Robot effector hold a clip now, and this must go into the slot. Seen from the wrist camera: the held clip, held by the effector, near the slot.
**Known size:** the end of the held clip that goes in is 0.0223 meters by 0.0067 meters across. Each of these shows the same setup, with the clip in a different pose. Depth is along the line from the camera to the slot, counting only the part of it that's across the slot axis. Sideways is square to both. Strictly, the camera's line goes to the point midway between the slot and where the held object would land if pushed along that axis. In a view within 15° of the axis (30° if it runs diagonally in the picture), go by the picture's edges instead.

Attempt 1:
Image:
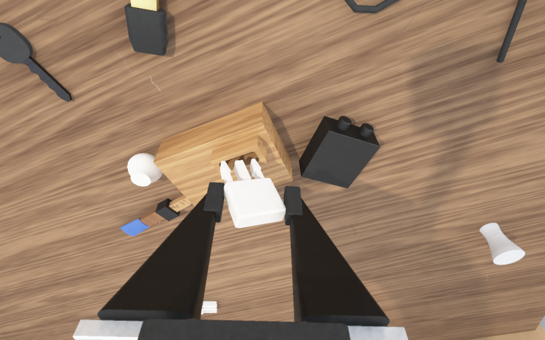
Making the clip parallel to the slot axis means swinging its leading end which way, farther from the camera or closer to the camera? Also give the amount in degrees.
0°

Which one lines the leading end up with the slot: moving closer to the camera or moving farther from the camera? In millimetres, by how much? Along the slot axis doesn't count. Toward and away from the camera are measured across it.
2 mm farther

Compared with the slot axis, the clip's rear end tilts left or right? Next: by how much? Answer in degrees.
20° right

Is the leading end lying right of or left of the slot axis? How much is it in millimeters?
1 mm left

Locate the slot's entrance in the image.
[239, 162]

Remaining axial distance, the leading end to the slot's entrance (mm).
4 mm

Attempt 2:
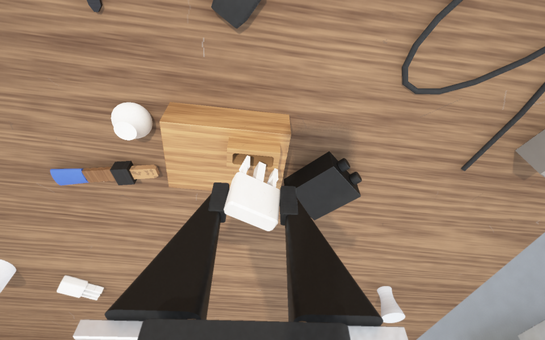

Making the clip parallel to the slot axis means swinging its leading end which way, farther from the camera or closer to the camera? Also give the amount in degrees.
2° closer

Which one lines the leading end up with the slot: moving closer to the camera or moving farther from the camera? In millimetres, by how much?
3 mm closer

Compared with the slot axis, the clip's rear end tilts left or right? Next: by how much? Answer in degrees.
5° left

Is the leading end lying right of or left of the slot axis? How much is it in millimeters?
4 mm right

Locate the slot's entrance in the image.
[252, 160]

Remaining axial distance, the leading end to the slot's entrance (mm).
1 mm

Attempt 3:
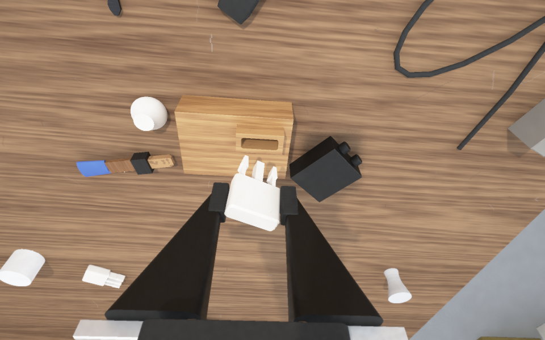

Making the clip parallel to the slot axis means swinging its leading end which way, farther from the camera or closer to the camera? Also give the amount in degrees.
0°

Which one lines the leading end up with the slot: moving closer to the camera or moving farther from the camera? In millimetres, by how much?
0 mm

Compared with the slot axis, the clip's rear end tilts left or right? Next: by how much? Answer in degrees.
3° left

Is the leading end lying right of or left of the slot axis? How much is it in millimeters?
0 mm

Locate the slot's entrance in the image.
[259, 144]

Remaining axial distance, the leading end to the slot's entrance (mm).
21 mm

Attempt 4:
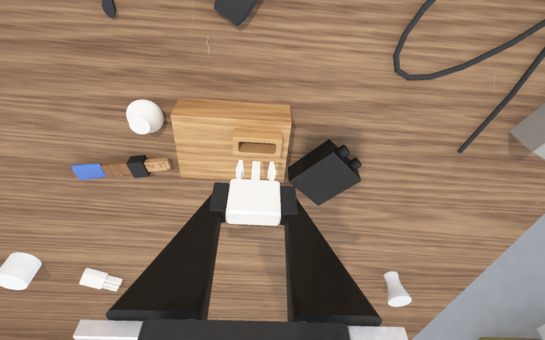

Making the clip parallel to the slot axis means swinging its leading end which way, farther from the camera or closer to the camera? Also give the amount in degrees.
0°

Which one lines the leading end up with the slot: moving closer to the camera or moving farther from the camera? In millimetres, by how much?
0 mm

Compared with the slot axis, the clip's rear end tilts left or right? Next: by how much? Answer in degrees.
0°

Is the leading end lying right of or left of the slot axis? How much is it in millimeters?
0 mm

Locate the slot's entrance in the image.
[257, 148]

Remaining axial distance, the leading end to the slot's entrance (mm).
17 mm

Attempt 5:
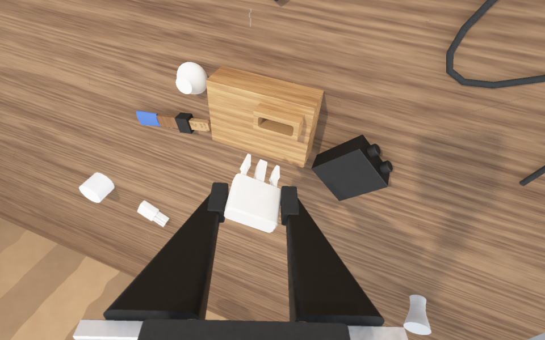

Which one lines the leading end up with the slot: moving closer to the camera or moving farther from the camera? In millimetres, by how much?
5 mm closer

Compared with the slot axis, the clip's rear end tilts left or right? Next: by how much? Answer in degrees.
13° right

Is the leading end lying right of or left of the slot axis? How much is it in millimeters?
5 mm right

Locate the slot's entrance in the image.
[275, 126]

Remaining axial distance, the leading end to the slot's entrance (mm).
29 mm

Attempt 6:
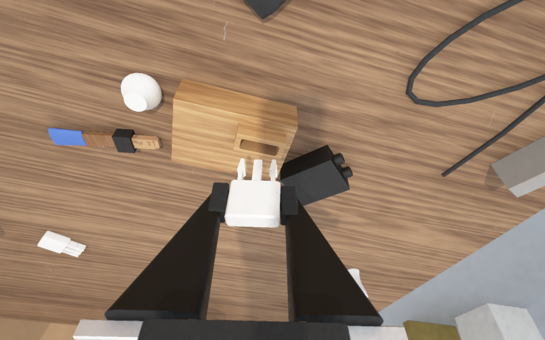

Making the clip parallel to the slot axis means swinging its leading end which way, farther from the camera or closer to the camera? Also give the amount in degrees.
0°

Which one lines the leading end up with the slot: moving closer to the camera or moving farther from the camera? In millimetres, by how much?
0 mm

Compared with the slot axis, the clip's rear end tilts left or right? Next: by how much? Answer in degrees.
2° left

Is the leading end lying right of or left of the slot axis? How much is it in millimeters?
0 mm

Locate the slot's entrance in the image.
[259, 147]

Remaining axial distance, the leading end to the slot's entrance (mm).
13 mm

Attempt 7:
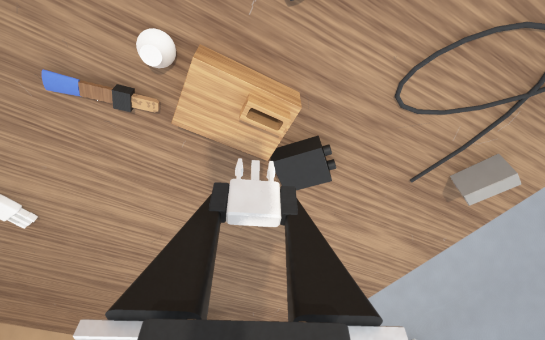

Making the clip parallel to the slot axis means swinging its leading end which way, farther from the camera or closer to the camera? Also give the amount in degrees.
3° farther

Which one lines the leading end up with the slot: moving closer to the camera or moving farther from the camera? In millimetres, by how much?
9 mm closer

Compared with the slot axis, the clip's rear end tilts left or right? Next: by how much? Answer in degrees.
1° right

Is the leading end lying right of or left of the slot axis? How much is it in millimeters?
5 mm left

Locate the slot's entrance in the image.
[264, 119]

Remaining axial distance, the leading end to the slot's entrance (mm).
34 mm

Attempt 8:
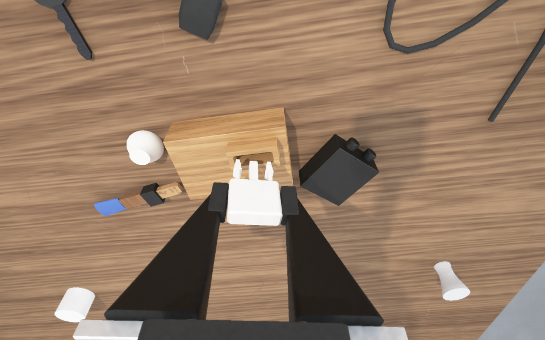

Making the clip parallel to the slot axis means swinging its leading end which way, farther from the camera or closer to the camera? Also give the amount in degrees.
0°

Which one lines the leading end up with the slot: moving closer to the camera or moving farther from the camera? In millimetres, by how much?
0 mm

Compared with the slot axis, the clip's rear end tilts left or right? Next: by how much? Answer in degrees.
4° right

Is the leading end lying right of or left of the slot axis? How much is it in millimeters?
0 mm

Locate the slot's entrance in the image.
[253, 159]

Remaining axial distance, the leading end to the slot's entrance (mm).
5 mm
